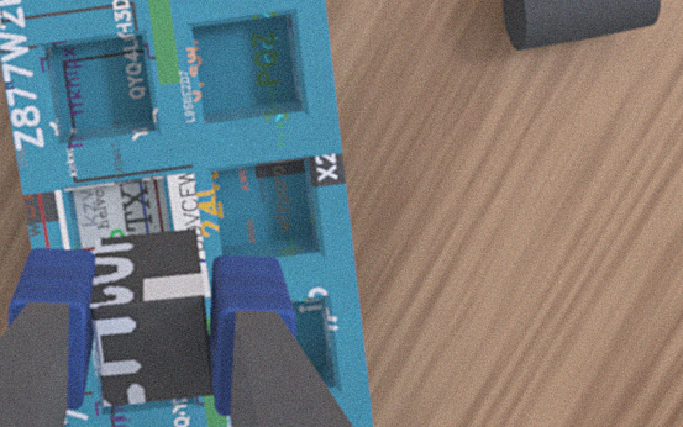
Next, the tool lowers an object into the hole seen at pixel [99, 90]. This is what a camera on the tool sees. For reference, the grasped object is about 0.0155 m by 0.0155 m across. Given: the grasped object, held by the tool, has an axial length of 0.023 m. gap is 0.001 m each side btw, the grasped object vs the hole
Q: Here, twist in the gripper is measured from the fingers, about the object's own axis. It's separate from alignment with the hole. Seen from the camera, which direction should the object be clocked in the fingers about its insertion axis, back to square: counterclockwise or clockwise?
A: clockwise
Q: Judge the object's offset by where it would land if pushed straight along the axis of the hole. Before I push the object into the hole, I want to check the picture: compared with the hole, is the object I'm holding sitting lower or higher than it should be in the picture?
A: lower
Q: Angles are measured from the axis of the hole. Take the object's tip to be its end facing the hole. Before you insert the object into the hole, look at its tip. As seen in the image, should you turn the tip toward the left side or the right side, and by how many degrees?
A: The right side, 2 degrees
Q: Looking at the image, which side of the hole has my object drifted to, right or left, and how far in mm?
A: Right, 9.6 mm
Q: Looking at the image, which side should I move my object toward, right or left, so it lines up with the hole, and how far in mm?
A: Left, 9.6 mm
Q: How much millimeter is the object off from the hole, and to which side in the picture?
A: 9.6 mm to the right
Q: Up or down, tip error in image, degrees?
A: Up 6°
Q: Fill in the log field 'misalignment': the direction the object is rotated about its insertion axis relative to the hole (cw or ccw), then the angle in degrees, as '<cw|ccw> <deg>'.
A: cw 2
